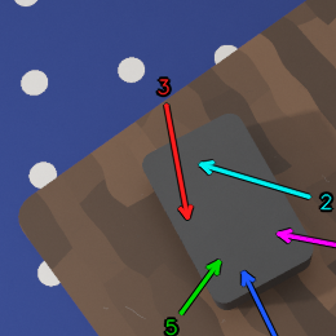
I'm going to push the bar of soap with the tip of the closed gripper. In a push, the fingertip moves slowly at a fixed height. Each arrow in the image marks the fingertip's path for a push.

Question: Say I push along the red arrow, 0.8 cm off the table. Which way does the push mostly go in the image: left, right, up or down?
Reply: down

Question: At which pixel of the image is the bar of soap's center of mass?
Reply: (228, 212)

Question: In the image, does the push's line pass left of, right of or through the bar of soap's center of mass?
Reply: Left of it

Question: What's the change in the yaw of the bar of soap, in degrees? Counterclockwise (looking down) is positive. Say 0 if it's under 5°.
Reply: 24
